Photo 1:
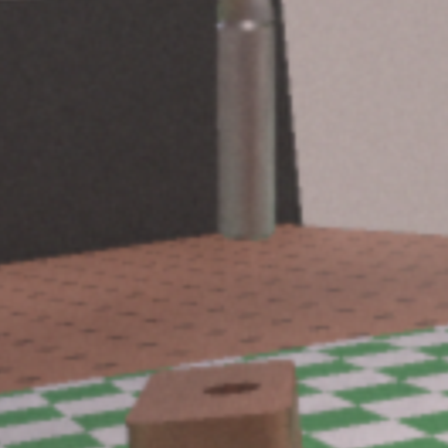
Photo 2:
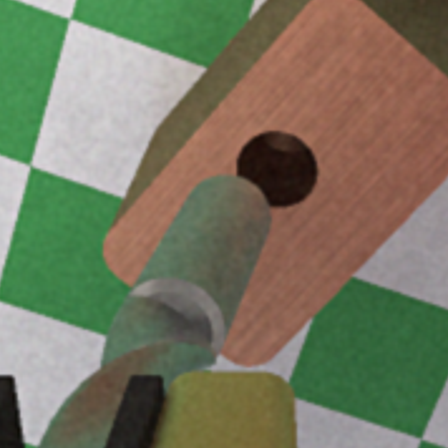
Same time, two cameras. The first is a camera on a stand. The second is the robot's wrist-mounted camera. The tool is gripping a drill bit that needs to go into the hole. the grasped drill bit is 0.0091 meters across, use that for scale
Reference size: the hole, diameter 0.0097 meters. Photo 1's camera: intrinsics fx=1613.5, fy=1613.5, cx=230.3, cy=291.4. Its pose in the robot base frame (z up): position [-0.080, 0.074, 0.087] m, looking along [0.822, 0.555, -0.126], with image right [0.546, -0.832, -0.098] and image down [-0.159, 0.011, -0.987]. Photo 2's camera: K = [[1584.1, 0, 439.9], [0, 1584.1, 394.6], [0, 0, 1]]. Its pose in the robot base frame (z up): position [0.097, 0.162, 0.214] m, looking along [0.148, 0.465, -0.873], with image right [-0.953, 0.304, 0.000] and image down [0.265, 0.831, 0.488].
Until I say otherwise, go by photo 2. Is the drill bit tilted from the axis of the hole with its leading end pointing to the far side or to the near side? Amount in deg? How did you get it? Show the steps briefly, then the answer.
If it were straight, the drill bit would be seen about 24° from end-on
It's seen about 19° from end-on
Its rear end leans 24 - 19 = 5° to the near side, so its leading end points to the far side
Answer: 5° to the far side
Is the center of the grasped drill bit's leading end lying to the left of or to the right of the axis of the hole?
Left
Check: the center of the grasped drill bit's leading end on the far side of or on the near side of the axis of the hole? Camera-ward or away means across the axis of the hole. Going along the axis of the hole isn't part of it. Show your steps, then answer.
Photo 2: leading end at [228, 215], hole at [277, 170]
Photo 1: leading end at [247, 236], hole at [232, 388]
Let g be the gap along the axis, d the offset away from photo 2's camera, and s the offset to the right in photo 2
s ≈ -3.8 mm
In photo 2 it looks 5.7 mm out along the axis: 0.37 g + 0.93 d + 0.02 s = 5.7
In photo 1 it looks 24.1 mm out along the axis: 0.98 g + 0.17 d - 0.07 s = 24.1
Solving: g = 25.0 mm, d = -3.7 mm
Answer: Near side
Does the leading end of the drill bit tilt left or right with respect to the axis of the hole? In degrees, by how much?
3° right
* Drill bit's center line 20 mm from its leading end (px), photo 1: [246, 112]
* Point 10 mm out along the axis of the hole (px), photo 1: [226, 328]
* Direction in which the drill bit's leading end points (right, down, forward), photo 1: [0.01, 0.98, 0.20]
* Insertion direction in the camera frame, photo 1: [0.10, 0.99, 0.13]
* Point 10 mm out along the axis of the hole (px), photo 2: [269, 202]
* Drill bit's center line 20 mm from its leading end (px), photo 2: [197, 277]
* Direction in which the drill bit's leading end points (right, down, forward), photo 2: [0.02, -0.39, 0.92]
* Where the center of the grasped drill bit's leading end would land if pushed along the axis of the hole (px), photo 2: [253, 132]
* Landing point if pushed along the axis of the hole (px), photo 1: [262, 388]
